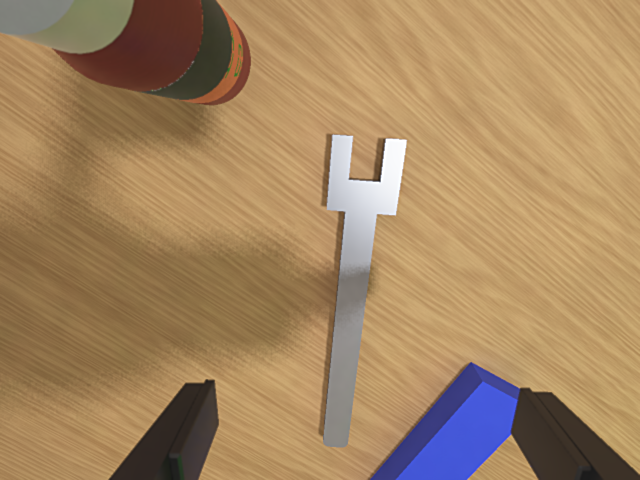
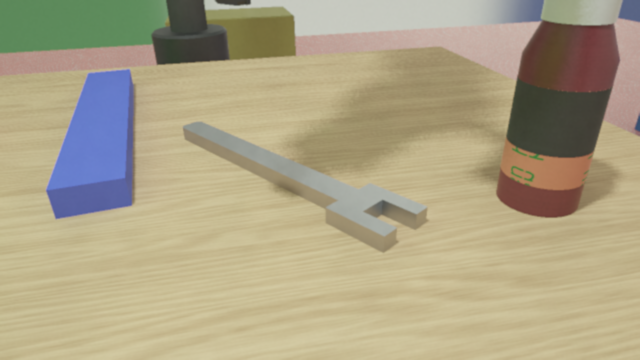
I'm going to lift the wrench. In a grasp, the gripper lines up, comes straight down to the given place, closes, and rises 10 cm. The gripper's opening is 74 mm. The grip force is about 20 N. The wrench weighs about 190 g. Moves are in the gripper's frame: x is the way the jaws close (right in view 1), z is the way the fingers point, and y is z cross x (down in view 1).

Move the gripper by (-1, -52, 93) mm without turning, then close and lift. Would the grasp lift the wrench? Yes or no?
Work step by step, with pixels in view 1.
Open fingertips: (268, 160) and (430, 162)
Their height above the table: 3 mm
Way in: clear.
The fingers overlap it by 6 mm from their tips.
Width at the pads: 32 mm
Once gripped, the pads press on it head-on.
Weight: about 190 g
Center of mass: (350, 297), 68 mm horizontally from the middle of where it's gripped
The pads can hold that.
Answer: Yes
